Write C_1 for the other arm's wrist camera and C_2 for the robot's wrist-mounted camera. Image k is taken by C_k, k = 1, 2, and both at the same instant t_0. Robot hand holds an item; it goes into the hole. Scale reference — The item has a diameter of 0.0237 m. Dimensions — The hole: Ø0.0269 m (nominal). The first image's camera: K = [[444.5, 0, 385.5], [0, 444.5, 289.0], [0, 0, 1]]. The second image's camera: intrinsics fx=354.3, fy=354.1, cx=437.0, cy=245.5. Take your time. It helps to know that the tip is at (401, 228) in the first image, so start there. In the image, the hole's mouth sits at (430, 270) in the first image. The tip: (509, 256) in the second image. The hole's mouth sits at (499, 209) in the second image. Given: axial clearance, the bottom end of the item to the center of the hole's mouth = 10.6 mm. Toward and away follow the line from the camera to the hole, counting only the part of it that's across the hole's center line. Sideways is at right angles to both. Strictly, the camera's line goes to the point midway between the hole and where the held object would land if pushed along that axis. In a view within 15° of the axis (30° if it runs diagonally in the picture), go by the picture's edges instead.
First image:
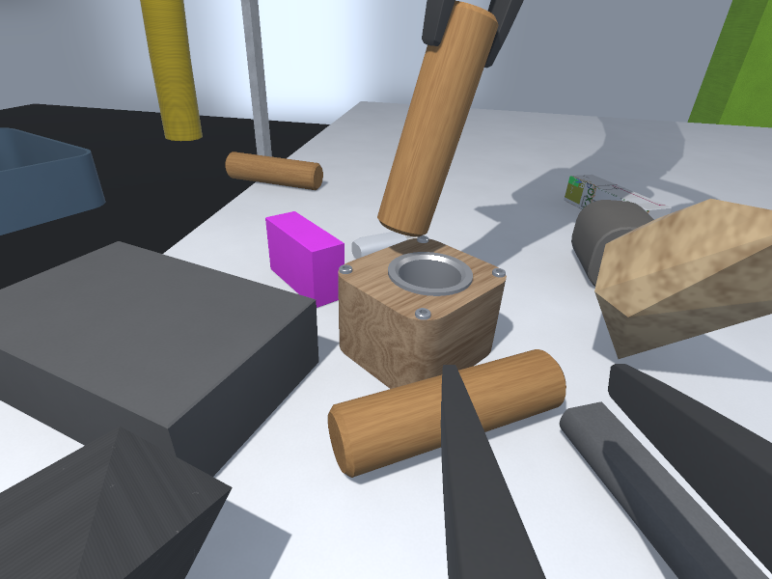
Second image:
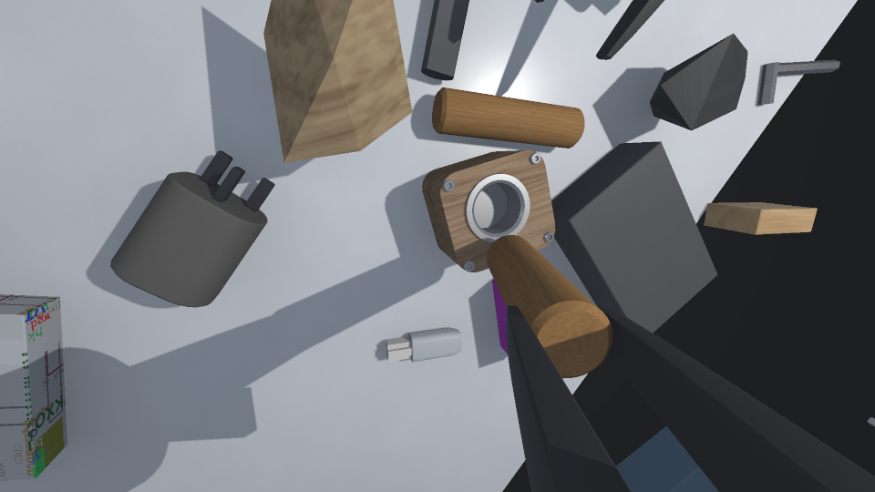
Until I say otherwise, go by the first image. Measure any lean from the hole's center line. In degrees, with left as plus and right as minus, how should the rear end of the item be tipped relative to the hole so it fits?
+13°

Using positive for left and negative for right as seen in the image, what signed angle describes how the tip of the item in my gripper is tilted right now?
13°

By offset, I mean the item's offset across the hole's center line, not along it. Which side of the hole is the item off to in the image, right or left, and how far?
Left, 14 mm

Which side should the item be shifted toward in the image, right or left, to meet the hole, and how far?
Right, 14 mm

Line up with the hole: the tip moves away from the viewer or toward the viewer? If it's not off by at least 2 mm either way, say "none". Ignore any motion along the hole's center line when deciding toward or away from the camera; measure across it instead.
toward

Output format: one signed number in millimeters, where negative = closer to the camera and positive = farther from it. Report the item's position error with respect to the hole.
18

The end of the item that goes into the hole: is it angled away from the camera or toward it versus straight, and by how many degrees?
Toward the camera, 9°

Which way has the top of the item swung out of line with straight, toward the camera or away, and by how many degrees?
Away from the camera, 9°
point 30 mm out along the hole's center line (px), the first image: (437, 203)
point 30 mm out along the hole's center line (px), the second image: (528, 218)
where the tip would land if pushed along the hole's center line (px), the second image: (500, 251)
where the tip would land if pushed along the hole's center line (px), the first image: (399, 249)

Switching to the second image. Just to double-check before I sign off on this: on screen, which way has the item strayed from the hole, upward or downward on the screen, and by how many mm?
Downward, 20 mm

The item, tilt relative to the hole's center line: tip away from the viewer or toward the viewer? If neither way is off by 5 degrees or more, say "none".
away

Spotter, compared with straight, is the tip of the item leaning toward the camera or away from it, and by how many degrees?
Away from the camera, 15°
